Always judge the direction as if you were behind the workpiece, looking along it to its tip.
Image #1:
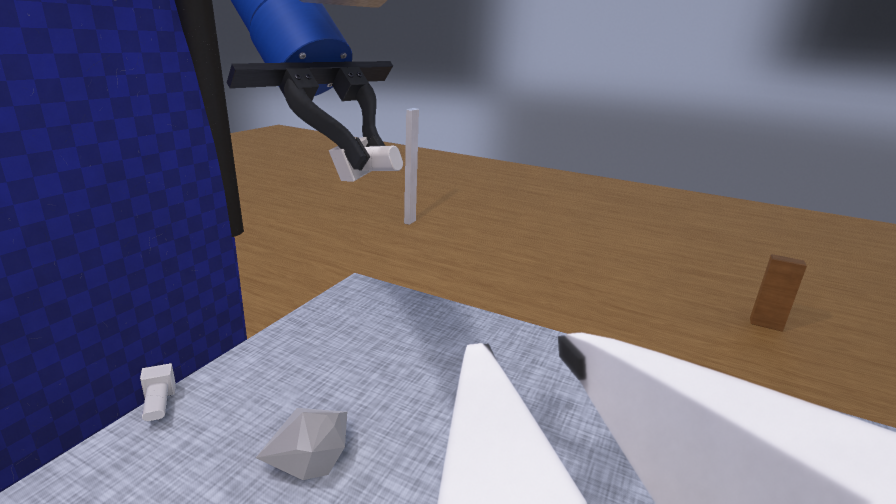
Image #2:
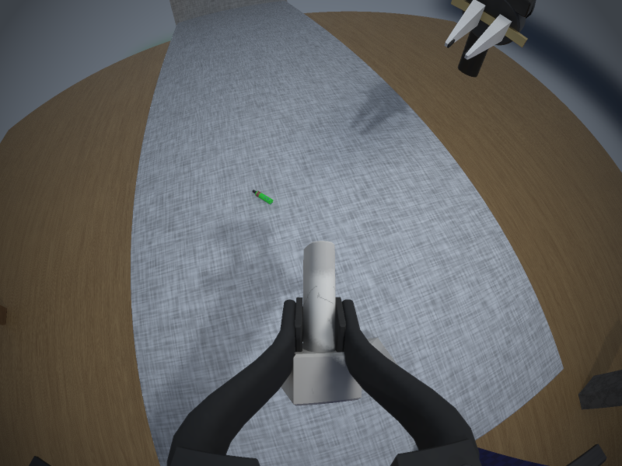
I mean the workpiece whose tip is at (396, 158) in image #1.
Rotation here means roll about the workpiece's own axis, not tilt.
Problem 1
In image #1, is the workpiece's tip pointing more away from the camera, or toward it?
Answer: Toward
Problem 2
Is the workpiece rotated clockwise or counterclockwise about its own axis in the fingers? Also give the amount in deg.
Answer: Clockwise, 15°
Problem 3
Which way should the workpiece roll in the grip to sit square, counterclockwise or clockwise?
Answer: Counterclockwise
